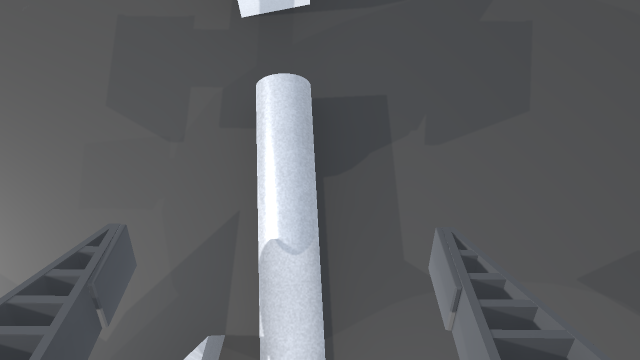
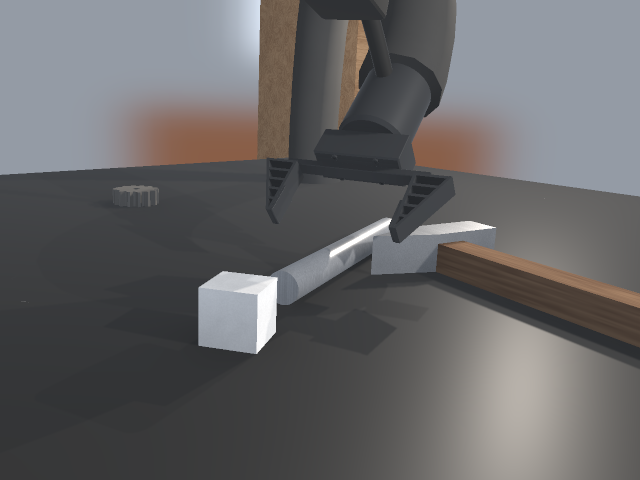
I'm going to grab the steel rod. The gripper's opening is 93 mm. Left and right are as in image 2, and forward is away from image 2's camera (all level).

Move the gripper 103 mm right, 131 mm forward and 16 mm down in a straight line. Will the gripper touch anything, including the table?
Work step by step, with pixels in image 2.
Path of the gripper's tip: (330, 225) to (437, 217)
Height above the table: 39 mm to 23 mm
After 54 mm, a finger hits the hammer at (430, 234).
Answer: Yes
